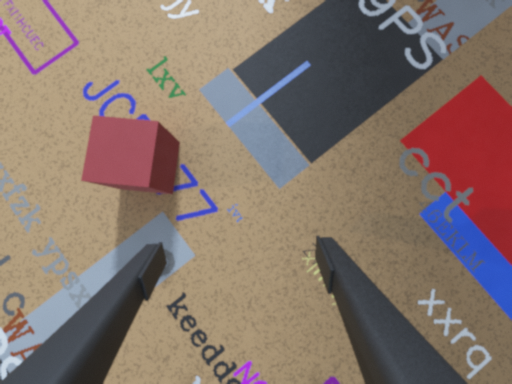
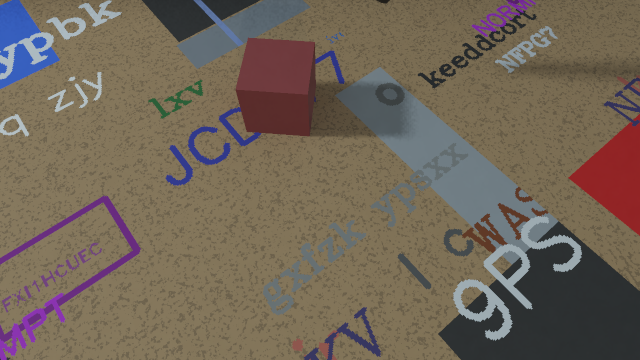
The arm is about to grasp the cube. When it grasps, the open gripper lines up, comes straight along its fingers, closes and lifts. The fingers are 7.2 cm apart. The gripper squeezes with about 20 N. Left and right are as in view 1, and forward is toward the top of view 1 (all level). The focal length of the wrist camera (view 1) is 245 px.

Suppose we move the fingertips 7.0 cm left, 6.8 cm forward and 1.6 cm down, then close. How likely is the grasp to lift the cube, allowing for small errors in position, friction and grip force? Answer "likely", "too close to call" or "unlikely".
too close to call
